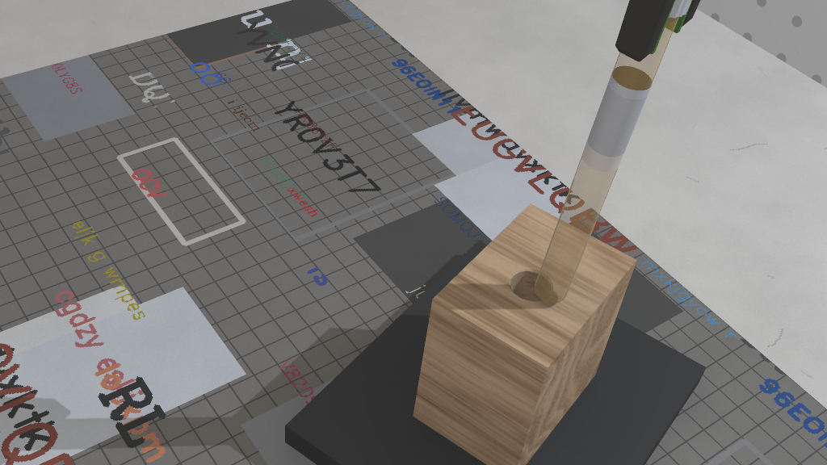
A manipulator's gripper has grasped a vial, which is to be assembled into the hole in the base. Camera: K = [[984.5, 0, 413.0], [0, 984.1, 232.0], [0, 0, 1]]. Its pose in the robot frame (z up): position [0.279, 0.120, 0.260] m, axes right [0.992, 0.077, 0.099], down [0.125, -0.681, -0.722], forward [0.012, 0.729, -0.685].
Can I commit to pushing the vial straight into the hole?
No. Tilt the vial's rear end 4° left, pivoting on its leading end. Move the vial 6 mm left and 3 mm away from the camera. Then guide it straight in.

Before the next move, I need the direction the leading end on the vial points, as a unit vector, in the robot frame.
[-0.06, 0.01, -1.00]

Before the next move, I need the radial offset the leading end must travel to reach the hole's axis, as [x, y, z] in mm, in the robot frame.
[-4.9, 3.7, 0.0]

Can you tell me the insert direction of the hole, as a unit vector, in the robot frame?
[0.00, 0.00, -1.00]
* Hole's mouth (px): (531, 284)
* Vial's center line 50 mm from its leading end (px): (602, 154)
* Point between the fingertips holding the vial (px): (652, 36)
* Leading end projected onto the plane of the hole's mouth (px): (548, 296)
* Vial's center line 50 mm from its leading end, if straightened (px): (589, 151)
